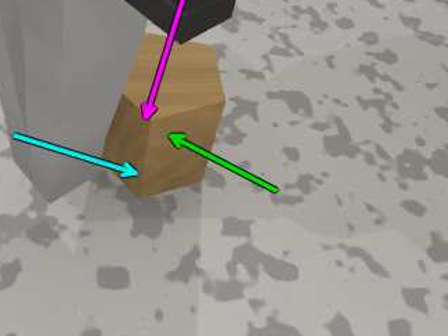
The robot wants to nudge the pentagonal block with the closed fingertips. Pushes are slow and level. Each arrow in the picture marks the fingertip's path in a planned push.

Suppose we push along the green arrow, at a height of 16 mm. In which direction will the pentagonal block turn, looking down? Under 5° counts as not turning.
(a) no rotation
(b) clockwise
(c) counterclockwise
a
